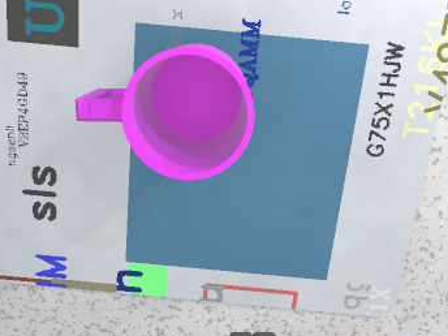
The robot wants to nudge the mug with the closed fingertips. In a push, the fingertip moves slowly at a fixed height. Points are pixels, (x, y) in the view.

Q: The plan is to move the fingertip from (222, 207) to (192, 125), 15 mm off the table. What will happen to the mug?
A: It slides along with almost no turn.
